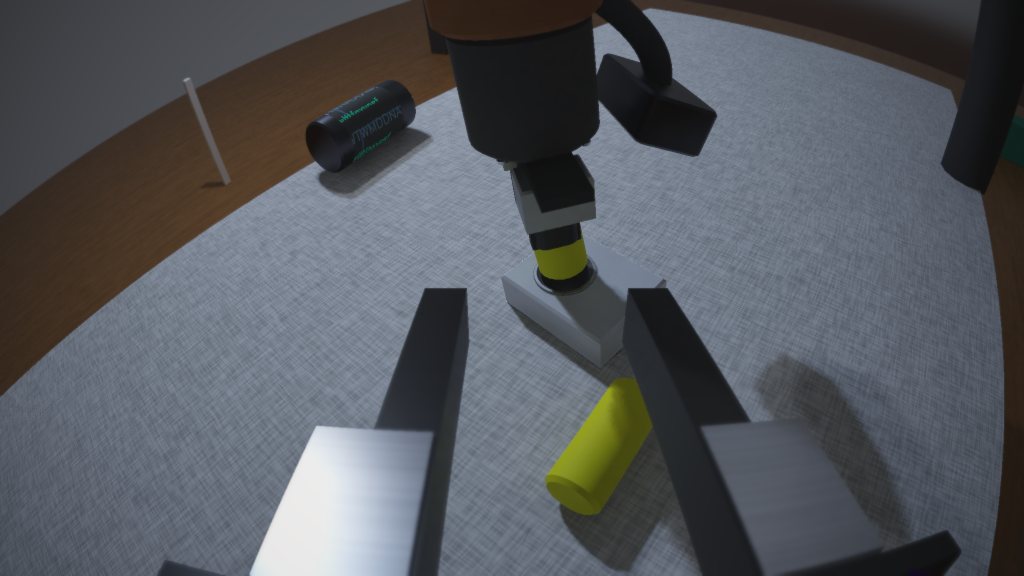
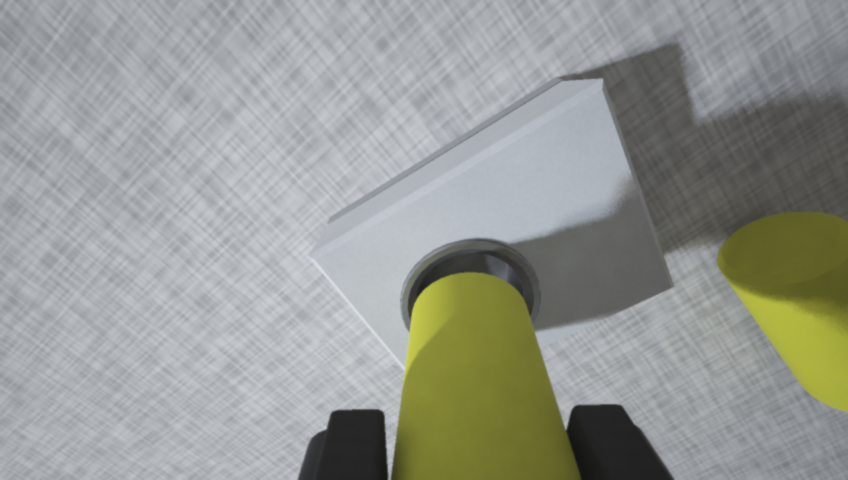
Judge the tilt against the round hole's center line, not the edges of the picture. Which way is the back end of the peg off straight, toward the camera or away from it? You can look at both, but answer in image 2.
Away from the camera, by 4°.

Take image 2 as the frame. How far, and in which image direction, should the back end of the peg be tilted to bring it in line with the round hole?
6° to the right

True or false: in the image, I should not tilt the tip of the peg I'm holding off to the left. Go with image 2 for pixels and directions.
False

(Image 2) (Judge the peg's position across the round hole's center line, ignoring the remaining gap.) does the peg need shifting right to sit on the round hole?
yes
